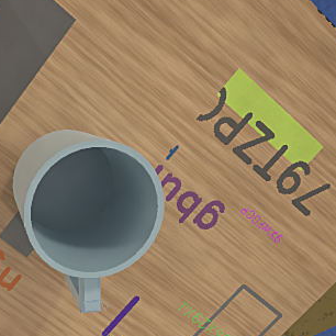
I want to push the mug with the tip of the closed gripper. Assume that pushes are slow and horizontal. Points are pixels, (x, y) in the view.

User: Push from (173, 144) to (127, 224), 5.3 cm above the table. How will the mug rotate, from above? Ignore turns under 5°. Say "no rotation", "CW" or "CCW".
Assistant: CW
